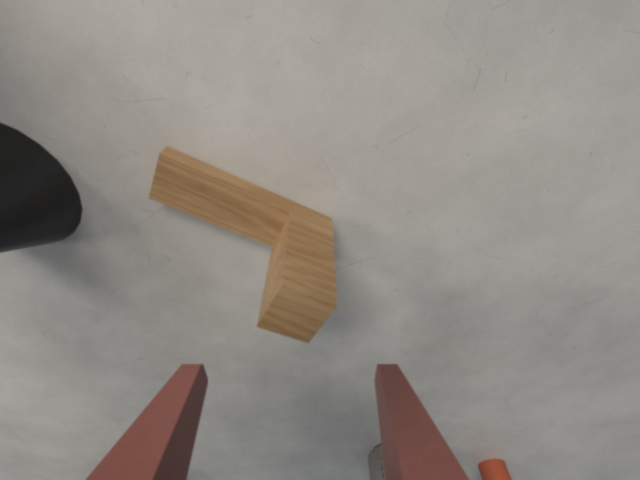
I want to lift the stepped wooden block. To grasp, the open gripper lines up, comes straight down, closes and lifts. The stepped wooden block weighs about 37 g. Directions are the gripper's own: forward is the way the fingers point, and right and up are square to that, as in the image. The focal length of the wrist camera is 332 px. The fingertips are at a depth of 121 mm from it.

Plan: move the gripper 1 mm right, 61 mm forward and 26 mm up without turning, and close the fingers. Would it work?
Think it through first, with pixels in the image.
Open fingertips: (232, 220) and (365, 220)
Their height above the table: 28 mm
Way in: clear.
The fingers overlap it by 36 mm from their tips.
They meet a corner or a slope.
That's too steep for friction to hold.
Answer: No.

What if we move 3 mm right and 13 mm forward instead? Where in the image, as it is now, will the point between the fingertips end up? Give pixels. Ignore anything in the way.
(301, 340)

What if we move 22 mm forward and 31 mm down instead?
(297, 368)

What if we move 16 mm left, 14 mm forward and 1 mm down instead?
(254, 340)

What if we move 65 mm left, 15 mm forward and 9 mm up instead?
(123, 321)
